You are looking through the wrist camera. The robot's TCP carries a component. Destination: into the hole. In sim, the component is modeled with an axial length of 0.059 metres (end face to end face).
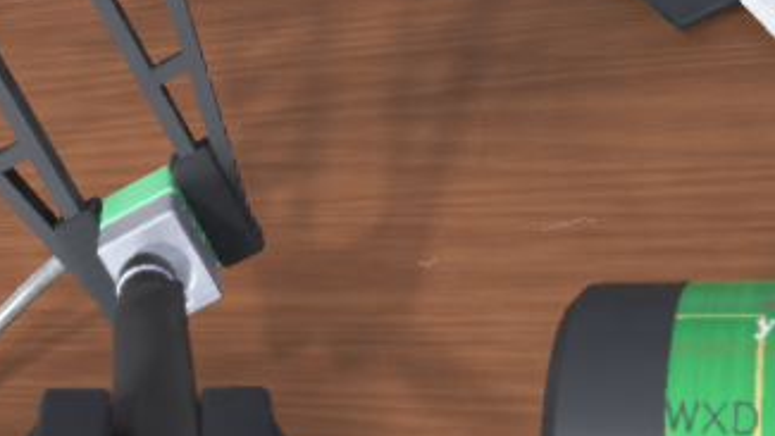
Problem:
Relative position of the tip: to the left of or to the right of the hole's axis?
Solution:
Left

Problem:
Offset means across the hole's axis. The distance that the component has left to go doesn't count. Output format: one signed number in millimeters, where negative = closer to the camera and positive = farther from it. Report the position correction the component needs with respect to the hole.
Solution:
3.7

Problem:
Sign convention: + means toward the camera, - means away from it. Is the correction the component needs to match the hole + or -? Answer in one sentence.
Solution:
The correction is -.
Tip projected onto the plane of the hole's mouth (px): x=147, y=249
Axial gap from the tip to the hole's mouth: 11.3 mm

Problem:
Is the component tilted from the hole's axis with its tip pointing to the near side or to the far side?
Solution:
Far side

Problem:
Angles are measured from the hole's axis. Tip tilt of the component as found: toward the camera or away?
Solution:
As found, the tip is tilted 2° away from the camera.
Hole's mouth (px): x=161, y=274
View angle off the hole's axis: 21 degrees
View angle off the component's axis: 20 degrees
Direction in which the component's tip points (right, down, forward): [-0.04, -0.32, 0.95]
